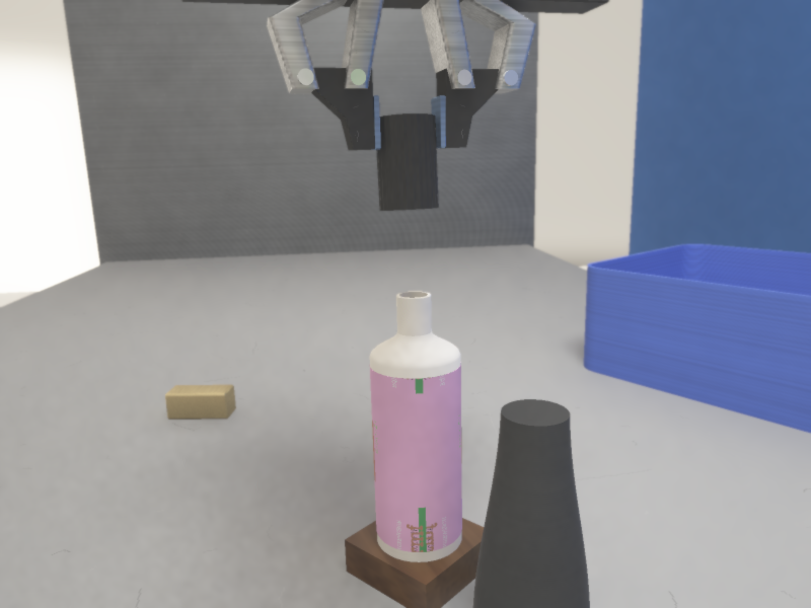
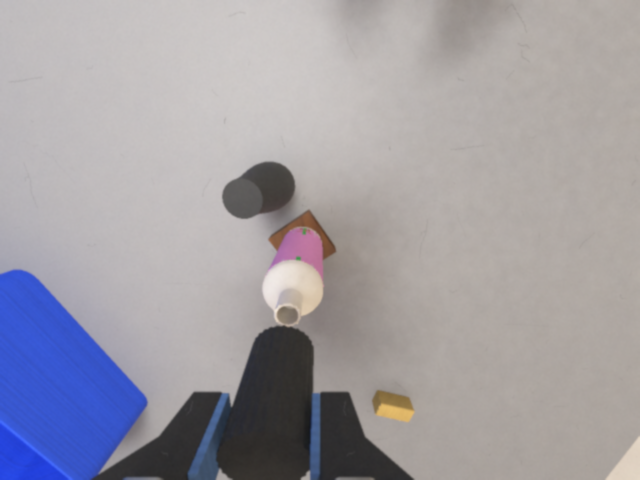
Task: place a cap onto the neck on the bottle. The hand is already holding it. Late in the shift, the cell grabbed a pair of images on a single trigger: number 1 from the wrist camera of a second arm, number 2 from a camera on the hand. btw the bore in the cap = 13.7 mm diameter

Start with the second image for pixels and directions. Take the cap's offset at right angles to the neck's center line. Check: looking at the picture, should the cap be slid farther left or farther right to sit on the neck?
Farther left
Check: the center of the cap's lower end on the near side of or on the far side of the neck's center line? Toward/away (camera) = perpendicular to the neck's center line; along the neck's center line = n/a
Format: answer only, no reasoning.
Near side
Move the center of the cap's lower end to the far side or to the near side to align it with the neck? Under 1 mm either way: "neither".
Far side
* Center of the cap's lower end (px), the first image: (409, 209)
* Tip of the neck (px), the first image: (413, 294)
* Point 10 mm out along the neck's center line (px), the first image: (412, 266)
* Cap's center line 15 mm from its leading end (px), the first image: (406, 161)
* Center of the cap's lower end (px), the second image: (283, 349)
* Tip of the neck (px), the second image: (287, 315)
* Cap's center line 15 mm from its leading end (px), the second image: (275, 396)
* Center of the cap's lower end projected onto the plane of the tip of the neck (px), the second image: (293, 297)
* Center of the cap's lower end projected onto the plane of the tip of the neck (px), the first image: (411, 300)
